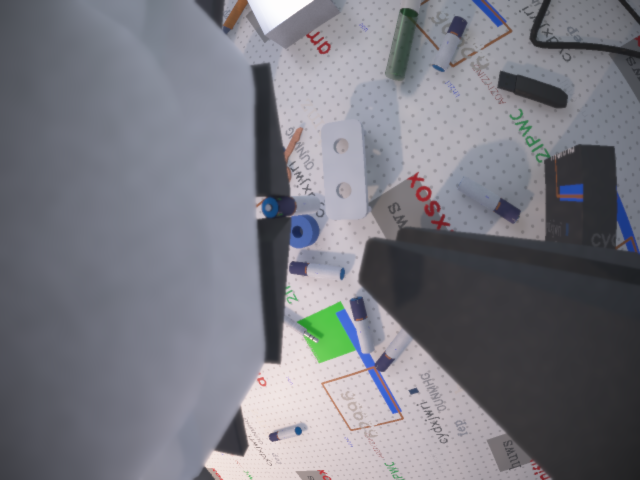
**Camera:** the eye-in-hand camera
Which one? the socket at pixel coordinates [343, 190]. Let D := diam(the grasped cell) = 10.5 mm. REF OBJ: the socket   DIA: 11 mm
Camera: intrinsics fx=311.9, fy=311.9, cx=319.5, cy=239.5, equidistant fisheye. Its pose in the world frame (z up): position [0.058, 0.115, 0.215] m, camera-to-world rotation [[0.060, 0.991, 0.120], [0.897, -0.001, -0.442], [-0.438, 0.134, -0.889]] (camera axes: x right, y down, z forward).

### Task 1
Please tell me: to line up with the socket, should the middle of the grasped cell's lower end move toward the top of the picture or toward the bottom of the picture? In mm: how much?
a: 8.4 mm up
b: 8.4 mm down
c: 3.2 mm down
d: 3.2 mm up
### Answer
a

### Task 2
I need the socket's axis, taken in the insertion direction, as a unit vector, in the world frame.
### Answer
[0.00, 0.00, -1.00]

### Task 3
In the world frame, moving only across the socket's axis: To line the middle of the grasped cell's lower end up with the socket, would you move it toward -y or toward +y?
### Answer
+y

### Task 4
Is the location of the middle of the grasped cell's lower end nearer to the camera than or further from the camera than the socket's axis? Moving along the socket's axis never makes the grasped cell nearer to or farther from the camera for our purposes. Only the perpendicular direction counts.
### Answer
Further

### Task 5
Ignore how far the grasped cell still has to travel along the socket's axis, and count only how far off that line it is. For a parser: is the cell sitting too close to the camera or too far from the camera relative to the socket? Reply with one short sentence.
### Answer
It is too far from the camera.

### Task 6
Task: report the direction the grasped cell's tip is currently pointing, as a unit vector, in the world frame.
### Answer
[0.00, 0.00, -1.00]

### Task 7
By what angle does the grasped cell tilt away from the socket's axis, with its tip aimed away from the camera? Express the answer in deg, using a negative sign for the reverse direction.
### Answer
0

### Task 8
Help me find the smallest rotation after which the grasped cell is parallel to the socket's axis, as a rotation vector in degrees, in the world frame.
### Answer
[0, 0, 0]

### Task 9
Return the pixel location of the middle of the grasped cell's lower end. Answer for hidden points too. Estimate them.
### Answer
[312, 204]

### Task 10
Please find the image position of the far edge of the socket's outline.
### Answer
[336, 190]

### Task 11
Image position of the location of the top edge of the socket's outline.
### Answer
[343, 182]

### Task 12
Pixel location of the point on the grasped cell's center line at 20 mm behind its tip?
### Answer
[295, 205]

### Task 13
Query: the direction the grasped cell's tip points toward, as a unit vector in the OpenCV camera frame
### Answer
[0.44, -0.13, 0.89]

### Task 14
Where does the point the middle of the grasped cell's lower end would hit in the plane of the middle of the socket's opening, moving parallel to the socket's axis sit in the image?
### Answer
[333, 203]

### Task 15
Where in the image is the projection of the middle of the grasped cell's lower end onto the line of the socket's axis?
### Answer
[324, 189]
